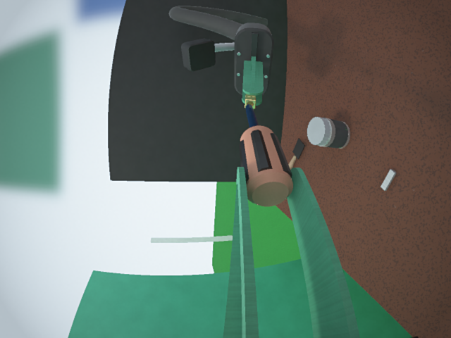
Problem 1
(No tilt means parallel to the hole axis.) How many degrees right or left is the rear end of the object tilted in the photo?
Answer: 7° right.
